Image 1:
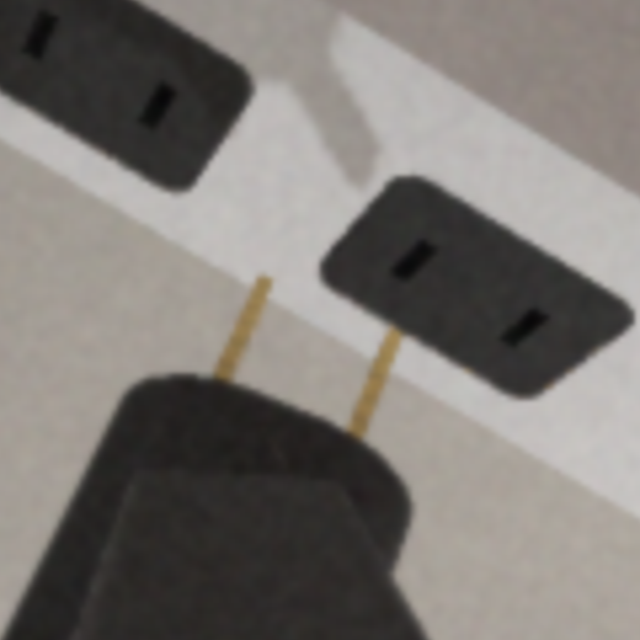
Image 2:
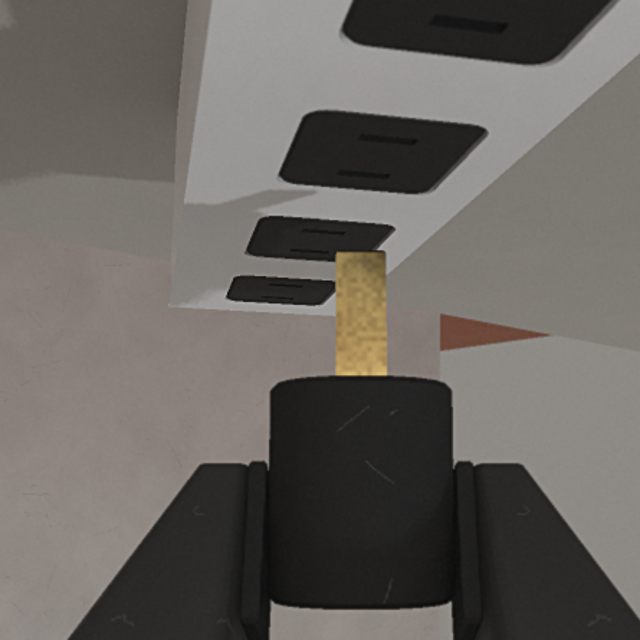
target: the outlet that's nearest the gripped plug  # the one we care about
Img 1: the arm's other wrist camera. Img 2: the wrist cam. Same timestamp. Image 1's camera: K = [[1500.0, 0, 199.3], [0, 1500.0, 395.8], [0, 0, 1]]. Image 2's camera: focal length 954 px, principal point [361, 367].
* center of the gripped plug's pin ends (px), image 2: [361, 263]
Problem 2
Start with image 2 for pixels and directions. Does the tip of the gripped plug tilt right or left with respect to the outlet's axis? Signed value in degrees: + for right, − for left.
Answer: -0.9
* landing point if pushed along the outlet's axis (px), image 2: [362, 187]
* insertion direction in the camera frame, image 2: [0.01, -0.99, 0.13]
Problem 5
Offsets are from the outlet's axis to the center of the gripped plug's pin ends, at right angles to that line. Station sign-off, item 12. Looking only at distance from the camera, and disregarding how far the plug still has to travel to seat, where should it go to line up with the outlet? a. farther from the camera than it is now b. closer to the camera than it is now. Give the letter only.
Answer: b
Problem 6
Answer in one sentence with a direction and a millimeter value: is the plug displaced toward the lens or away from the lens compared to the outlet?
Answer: It is displaced 11.6 mm away from the lens.
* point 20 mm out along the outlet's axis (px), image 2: [372, 318]
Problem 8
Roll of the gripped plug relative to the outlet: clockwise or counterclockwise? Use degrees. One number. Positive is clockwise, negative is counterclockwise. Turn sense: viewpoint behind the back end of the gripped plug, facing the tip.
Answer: -12.8
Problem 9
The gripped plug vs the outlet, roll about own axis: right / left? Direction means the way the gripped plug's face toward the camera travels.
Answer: left
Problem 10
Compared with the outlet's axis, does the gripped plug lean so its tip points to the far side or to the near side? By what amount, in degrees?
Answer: 0.9° to the far side
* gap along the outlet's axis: 10.5 mm
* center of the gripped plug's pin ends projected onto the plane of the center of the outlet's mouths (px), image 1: [361, 238]
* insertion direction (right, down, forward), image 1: [0.38, -0.77, 0.52]
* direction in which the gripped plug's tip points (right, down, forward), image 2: [0.00, -0.99, 0.14]
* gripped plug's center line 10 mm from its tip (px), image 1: [289, 403]
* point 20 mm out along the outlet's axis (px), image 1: [405, 458]
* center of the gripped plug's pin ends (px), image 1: [325, 318]
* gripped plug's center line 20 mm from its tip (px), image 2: [361, 413]
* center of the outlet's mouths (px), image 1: [468, 294]
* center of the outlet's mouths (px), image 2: [375, 158]
